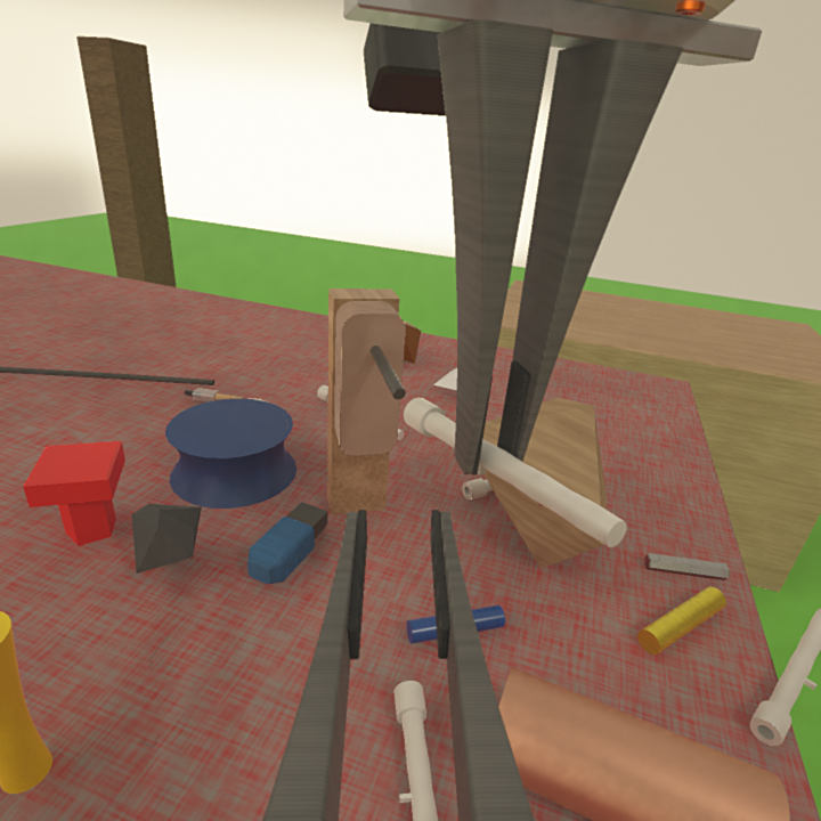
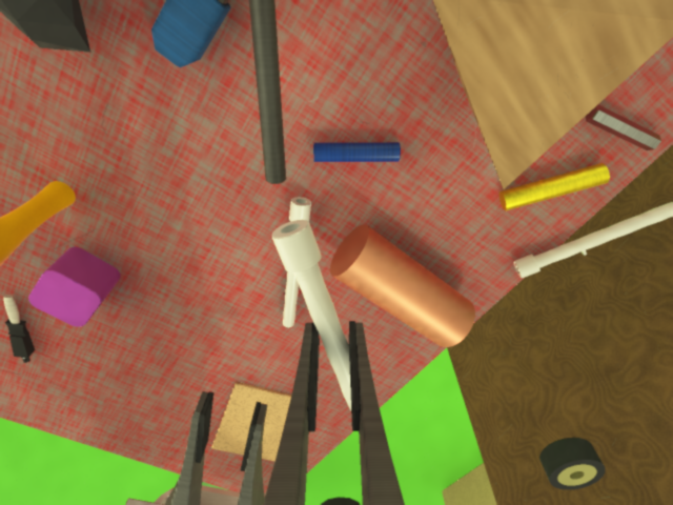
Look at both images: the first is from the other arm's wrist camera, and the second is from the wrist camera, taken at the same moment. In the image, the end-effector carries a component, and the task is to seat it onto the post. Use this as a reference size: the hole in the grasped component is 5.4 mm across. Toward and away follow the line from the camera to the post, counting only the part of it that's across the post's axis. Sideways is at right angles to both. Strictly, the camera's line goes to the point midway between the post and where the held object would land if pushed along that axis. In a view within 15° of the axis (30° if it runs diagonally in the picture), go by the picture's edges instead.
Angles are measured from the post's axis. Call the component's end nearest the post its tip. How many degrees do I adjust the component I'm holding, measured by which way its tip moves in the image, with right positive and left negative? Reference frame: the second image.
17°

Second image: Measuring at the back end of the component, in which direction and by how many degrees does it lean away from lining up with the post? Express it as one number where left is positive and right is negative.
-17°

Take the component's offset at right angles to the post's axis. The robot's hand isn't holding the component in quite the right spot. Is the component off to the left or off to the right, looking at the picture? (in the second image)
It's off to the right.

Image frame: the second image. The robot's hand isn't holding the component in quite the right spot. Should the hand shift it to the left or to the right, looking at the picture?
It should shift it to the left.

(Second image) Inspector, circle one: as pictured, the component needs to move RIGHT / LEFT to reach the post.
Left

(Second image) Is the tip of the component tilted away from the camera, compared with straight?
Yes

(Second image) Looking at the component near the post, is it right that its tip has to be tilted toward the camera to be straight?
Yes

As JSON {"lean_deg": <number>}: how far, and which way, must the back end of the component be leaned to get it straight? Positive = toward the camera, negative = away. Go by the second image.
{"lean_deg": -8}
